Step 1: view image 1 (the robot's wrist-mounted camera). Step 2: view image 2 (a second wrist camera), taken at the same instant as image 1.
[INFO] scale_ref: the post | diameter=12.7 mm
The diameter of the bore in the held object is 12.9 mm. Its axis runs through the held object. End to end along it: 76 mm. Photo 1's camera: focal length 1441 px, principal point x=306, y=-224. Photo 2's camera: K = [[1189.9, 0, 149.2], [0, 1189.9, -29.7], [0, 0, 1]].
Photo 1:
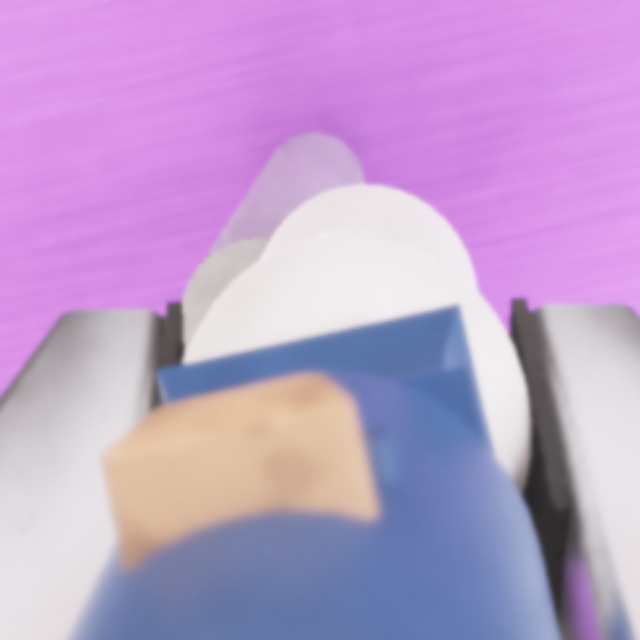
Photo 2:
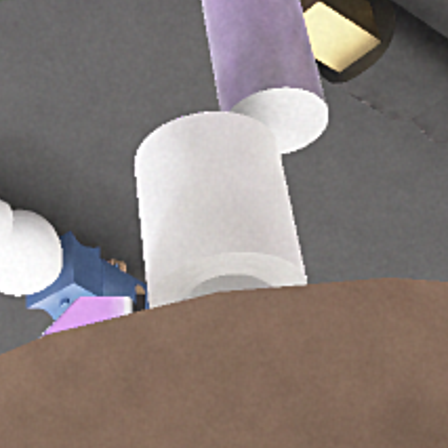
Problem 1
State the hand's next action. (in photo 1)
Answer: Shift the held object 0.86 cm left and 0.25 cm down in the image. Then push it straight on.
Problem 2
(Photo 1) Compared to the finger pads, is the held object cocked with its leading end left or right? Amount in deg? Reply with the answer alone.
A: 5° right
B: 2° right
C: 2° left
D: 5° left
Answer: A
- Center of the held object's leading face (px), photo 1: x=365, y=296
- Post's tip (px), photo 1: x=259, y=320
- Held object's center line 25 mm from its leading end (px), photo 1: x=354, y=394
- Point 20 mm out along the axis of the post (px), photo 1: x=228, y=397
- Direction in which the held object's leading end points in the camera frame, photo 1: [0.07, 0.12, 0.99]
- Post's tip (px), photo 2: x=276, y=122
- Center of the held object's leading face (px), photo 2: x=206, y=156
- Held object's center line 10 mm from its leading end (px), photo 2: x=217, y=226
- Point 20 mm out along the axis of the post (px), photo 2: x=306, y=267
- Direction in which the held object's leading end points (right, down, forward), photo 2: [-0.09, -0.69, 0.72]
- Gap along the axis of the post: 0.24 cm
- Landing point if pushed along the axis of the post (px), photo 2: x=204, y=140
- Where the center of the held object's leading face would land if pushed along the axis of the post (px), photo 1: x=366, y=289
